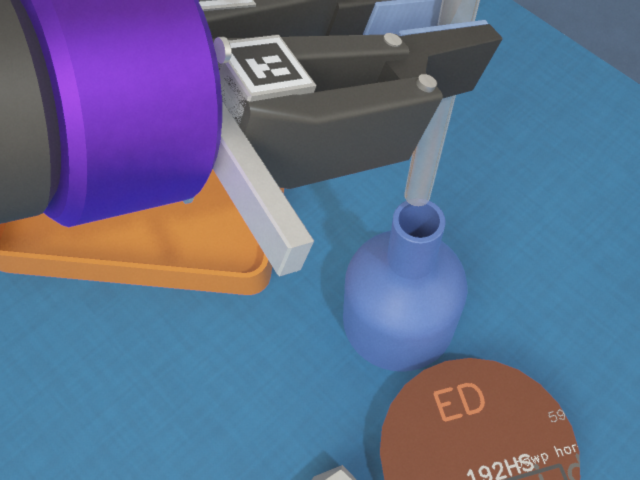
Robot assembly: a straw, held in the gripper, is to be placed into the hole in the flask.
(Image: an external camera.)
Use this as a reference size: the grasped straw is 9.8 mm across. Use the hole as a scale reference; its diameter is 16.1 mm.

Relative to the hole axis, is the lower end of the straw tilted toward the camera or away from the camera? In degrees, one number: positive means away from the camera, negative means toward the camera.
+1
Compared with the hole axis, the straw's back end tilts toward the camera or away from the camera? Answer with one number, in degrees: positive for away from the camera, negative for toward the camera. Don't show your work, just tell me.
-1
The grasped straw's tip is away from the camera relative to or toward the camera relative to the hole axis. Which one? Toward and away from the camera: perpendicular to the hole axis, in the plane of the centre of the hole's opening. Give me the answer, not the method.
away
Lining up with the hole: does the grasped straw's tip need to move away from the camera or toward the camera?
toward
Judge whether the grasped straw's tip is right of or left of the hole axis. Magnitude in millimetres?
left, 3 mm
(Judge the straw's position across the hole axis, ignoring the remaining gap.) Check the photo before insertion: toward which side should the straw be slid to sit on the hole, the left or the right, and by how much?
The right, 3 mm
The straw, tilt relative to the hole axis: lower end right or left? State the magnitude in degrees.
left, 1°
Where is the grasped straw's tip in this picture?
(417, 195)
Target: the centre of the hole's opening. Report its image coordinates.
(419, 219)
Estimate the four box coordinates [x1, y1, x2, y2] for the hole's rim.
[398, 202, 439, 237]
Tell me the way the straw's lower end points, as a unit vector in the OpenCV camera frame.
[-0.01, 0.47, 0.88]
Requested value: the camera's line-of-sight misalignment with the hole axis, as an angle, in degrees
32°
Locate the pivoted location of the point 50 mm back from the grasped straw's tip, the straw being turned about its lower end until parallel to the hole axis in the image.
(433, 110)
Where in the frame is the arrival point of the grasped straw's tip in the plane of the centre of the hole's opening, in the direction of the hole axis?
(414, 209)
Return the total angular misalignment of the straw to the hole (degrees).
1°
